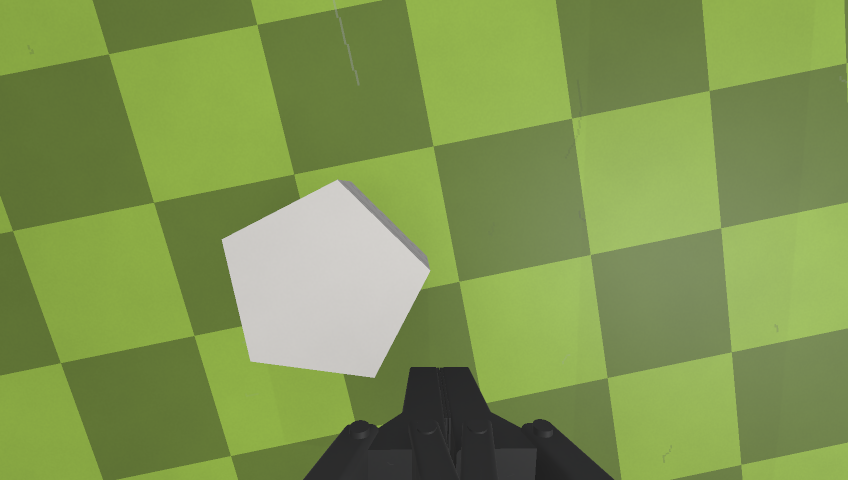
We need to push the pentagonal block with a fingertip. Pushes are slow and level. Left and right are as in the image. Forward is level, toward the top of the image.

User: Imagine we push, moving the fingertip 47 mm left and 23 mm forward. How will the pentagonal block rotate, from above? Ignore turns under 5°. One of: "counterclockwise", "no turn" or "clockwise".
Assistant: clockwise

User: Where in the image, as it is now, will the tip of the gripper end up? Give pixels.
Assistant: [287, 330]
